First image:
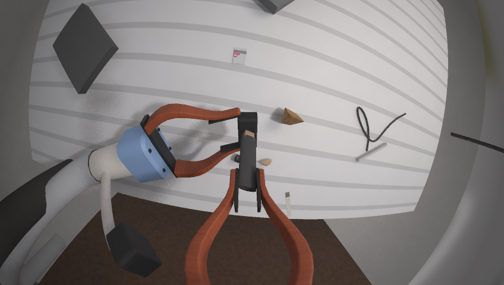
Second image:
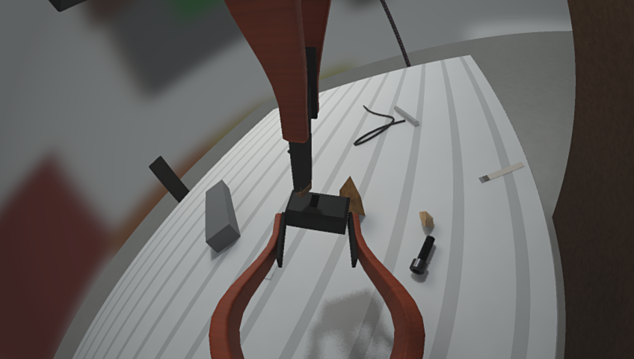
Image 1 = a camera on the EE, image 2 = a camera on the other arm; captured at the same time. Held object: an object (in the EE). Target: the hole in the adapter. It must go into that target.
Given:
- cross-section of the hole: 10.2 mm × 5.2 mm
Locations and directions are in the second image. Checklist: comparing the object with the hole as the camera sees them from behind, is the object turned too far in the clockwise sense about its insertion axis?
Yes

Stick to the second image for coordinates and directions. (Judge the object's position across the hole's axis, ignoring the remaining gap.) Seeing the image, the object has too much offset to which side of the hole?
The left

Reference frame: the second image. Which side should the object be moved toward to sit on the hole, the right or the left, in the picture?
right

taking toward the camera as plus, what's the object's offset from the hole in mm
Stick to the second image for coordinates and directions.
-1 mm

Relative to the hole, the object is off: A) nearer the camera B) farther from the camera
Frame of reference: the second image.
B

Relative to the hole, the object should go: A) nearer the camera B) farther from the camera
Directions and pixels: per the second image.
A

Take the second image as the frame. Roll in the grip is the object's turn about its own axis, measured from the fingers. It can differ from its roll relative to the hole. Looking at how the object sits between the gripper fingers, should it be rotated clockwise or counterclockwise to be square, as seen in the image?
Counterclockwise

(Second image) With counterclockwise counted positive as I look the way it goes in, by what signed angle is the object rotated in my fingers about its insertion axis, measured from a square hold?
-25.8°

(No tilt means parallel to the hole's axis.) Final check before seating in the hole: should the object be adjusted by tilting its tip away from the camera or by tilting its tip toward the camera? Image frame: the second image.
It should be adjusted by tilting its tip 2.5° toward the camera.

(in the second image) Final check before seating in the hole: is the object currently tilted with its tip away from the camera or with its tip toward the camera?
It is tilted with its tip 2.5° away from the camera.

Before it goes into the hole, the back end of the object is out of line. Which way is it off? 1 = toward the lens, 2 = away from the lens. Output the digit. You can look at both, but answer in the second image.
1
